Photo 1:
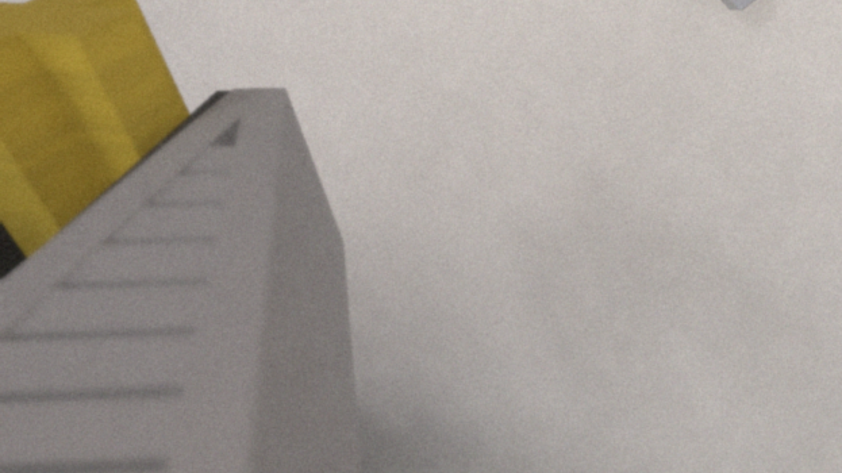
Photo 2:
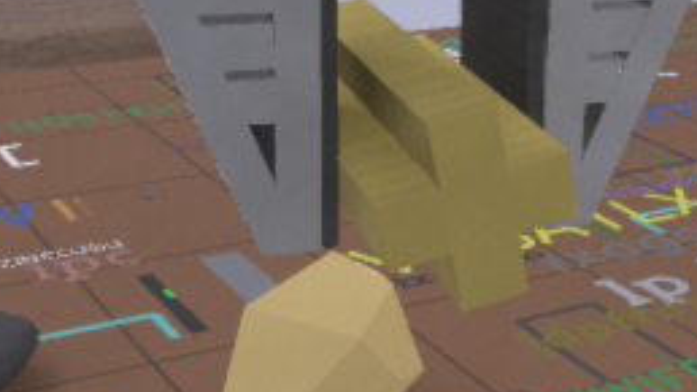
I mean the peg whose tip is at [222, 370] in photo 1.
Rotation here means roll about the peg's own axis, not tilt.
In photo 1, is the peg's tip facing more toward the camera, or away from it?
Away
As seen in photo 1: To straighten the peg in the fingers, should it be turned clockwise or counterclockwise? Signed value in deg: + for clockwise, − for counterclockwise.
-12
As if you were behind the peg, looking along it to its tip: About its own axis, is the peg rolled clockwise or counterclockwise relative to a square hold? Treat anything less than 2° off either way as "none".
Clockwise
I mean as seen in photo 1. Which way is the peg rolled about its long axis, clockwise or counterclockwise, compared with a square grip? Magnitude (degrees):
12° clockwise
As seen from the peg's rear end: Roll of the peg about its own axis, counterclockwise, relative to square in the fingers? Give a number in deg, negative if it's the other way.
-12
